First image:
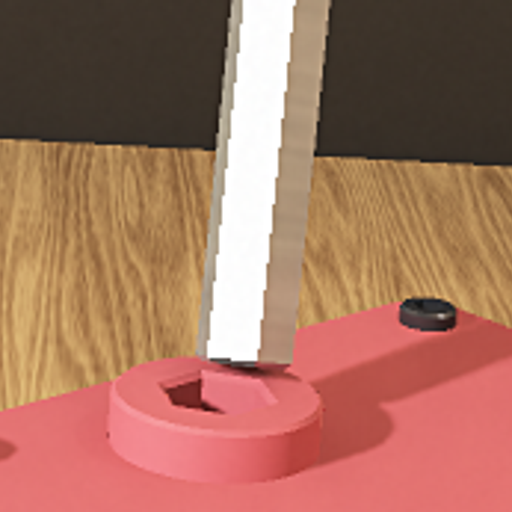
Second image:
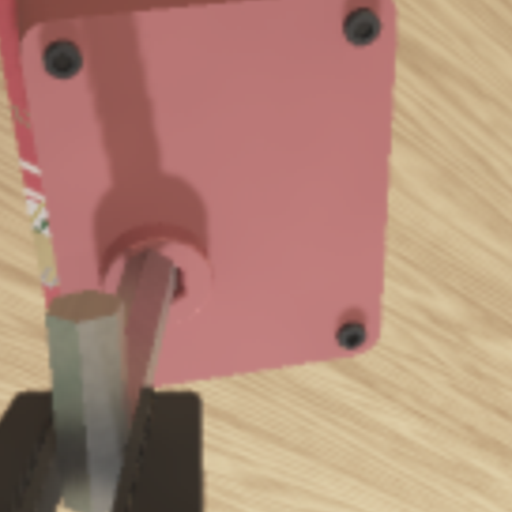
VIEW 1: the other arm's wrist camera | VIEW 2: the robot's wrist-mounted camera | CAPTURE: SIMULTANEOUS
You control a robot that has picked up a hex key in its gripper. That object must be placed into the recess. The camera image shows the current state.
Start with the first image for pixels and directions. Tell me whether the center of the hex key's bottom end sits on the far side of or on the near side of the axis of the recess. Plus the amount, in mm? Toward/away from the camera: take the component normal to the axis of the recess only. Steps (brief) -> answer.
The first image: tip at [242, 365], recess at [217, 392]
The second image: tip at [151, 271], recess at [158, 285]
Let g be the gap along the axis, d the offset away from the first image's camera, and s the offset to the right in the first image
s ≈ 1.9 mm
In the first image it looks 2.4 mm out along the axis: 0.93 g + 0.36 d = 2.4
In the second image it looks -2.3 mm out along the axis: 0.61 g - 0.62 d - 0.49 s = -2.3
Solving: g = 1.2 mm, d = 3.4 mm
So: 3.4 mm to the far side

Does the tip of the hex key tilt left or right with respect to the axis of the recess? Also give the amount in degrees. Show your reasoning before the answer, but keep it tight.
Tip at [242, 365]
20 mm back along its center line: [267, 123]
If it were straight, that would be at [262, 131]
The difference has a component of 5.5 px right
At about 12.34 px/mm, that's 5.5 / 12.34 = 0.4 mm
Its back end leans asin(0.4 / 20) = 1° that way, so its tip points left
So: 1° left

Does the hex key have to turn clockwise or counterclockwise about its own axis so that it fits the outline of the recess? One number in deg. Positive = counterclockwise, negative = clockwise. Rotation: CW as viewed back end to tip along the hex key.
2

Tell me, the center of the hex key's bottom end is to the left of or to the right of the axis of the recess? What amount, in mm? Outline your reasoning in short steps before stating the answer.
Tip at [242, 365], recess at [217, 392]
Gap along the axis ≈ 1.3 mm
Pushed straight in, it lands at [241, 379]
Its miss has a component of 23.3 px right
Scale that way ≈ 12.2 px/mm
Offset = 23.3 / 12.2 = 1.9 mm
So: 1.9 mm right

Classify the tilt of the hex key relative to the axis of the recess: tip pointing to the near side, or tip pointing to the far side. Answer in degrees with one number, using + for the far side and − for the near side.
-19

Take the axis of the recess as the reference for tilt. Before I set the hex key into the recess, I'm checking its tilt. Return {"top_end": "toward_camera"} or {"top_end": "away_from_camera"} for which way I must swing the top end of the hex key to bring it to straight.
{"top_end": "toward_camera"}
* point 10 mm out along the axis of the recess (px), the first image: [226, 276]
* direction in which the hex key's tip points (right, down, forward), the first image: [-0.10, 0.99, 0.03]
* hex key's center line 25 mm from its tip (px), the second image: [130, 345]
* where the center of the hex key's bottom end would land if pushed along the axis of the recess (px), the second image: [150, 266]

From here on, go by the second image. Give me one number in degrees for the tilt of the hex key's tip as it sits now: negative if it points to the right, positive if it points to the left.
-11°

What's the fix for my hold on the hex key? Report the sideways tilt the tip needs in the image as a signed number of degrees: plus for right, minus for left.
-11°

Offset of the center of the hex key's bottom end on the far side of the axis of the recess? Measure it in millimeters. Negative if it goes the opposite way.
-3.9
